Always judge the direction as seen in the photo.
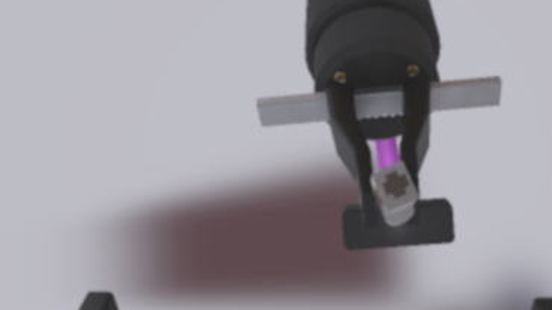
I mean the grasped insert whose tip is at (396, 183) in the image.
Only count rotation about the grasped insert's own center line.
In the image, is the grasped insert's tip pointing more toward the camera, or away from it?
Toward
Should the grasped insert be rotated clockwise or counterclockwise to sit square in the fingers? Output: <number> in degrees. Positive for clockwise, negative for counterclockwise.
19
